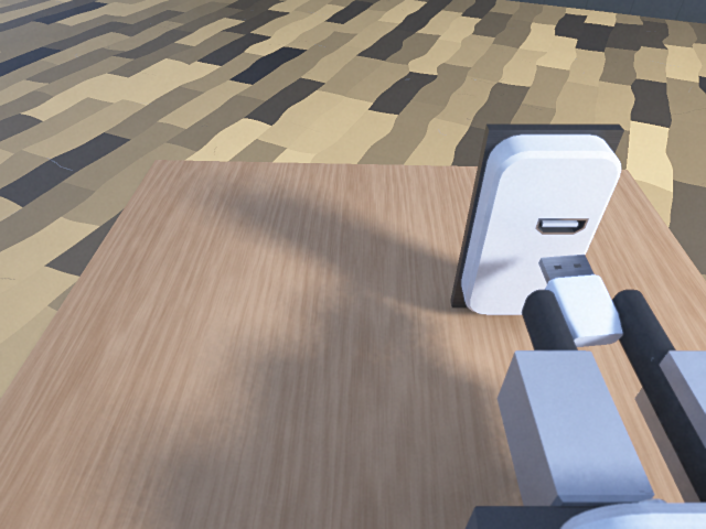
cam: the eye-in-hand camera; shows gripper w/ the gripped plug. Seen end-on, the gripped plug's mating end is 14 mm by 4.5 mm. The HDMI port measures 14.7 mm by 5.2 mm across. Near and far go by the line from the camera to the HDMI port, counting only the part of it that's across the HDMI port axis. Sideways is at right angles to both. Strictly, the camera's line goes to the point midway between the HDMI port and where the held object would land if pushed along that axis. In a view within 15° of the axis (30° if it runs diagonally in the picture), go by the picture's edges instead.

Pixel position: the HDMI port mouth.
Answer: [560, 226]

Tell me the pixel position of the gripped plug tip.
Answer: [560, 259]

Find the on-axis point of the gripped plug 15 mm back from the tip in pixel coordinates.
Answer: [578, 300]

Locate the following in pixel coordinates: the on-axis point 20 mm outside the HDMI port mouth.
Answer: [582, 269]

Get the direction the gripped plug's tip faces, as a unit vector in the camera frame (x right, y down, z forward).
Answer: [-0.10, -0.81, 0.58]

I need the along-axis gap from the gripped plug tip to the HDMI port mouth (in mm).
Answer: 11

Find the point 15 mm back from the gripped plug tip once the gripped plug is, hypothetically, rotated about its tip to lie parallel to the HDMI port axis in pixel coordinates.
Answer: [576, 294]

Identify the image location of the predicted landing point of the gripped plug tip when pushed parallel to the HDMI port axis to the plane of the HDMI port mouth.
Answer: [549, 237]

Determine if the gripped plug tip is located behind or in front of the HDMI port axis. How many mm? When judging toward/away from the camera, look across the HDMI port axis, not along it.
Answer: 3 mm behind

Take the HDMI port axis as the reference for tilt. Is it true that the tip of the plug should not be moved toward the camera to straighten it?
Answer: Yes

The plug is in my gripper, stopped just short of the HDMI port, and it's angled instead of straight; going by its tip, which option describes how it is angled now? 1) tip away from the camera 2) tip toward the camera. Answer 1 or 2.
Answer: 2

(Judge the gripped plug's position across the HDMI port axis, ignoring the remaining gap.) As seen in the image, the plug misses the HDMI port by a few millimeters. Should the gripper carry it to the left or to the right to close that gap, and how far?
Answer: To the right, 4 mm

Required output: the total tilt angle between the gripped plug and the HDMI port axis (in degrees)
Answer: 13
